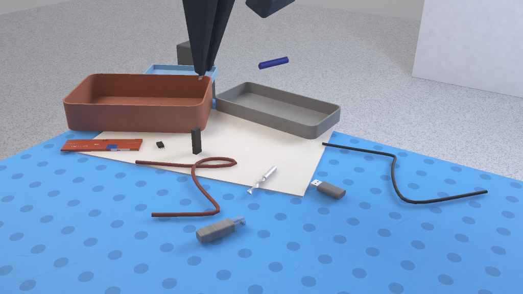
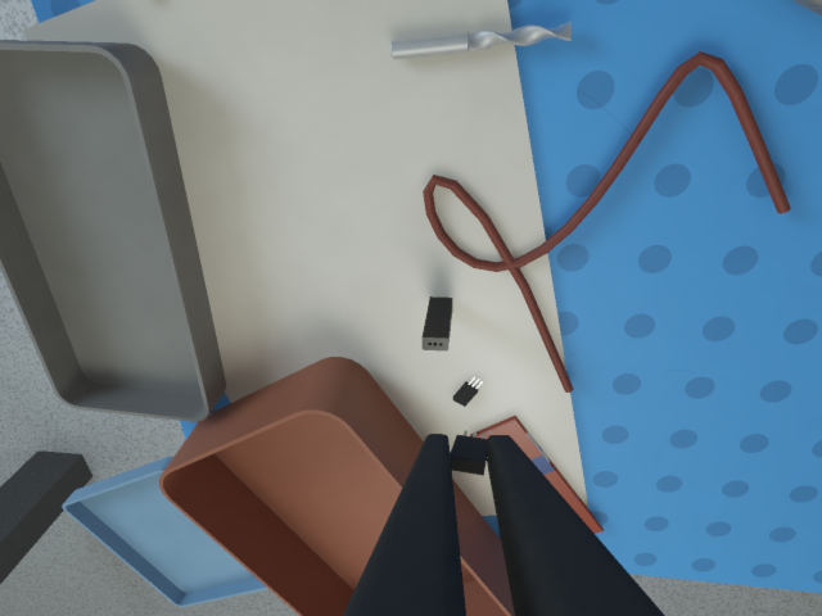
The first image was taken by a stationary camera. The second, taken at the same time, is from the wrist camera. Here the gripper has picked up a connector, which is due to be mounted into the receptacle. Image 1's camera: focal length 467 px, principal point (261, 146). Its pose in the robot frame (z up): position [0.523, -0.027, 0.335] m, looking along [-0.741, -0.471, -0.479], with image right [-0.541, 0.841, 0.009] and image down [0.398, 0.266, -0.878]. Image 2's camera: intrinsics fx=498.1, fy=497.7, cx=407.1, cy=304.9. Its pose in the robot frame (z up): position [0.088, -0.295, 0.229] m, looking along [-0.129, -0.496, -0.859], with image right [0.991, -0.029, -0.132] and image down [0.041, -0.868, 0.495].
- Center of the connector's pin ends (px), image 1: (199, 79)
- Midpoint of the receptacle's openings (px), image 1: (195, 128)
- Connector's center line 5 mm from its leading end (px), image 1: (201, 76)
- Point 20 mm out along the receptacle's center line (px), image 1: (194, 115)
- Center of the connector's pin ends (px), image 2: (474, 433)
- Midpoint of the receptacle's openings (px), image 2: (435, 344)
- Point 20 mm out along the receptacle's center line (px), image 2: (431, 370)
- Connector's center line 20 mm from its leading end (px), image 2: (466, 464)
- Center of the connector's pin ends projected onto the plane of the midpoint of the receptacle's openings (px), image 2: (478, 290)
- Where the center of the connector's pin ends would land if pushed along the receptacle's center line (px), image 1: (203, 138)

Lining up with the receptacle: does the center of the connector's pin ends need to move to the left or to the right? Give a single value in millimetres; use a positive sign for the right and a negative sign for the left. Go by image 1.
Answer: -10

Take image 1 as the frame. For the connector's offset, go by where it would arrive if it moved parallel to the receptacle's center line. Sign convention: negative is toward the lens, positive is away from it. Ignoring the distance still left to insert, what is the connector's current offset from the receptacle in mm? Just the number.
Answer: -33

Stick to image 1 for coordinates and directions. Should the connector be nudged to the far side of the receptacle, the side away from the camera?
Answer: Yes

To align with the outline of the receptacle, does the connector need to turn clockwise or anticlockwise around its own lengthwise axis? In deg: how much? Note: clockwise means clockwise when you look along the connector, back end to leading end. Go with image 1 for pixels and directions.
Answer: Anticlockwise, 1 degree

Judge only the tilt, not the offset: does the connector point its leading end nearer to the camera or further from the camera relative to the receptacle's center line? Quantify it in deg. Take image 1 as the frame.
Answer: Further, 10 degrees

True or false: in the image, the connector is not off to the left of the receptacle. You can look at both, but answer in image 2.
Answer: True

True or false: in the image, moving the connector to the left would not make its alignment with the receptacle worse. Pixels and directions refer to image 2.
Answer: True
